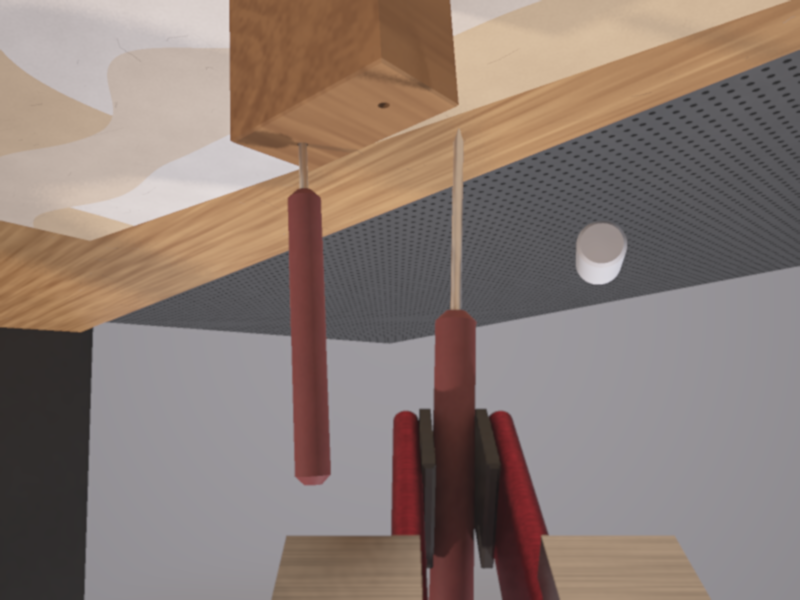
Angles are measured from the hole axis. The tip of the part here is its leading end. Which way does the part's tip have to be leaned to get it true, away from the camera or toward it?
Toward
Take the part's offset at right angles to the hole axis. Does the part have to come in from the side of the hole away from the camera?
No
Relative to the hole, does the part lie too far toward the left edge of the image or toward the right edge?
It lies too far toward the right edge.
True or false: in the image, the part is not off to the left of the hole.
True
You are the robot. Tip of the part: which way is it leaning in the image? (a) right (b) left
a
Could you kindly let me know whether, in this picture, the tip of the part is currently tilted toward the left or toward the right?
The tip is tilted toward the right.
